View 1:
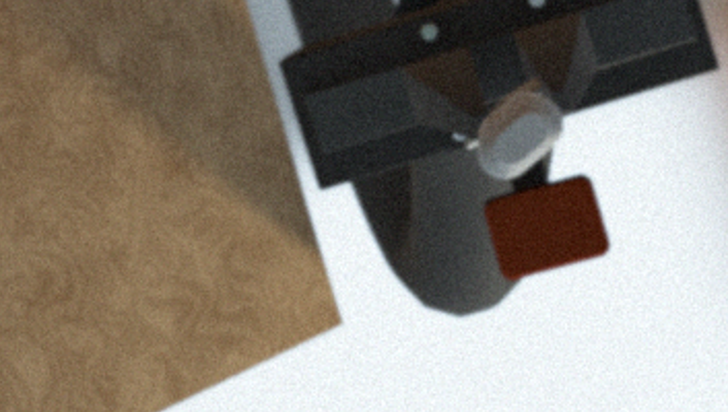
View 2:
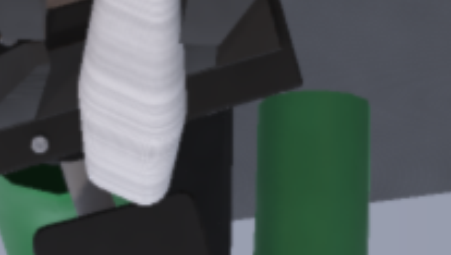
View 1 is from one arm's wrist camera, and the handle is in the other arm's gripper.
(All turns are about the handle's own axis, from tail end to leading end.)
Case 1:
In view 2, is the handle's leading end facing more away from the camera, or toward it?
Away

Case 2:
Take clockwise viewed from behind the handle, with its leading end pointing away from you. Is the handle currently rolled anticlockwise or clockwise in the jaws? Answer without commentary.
Clockwise
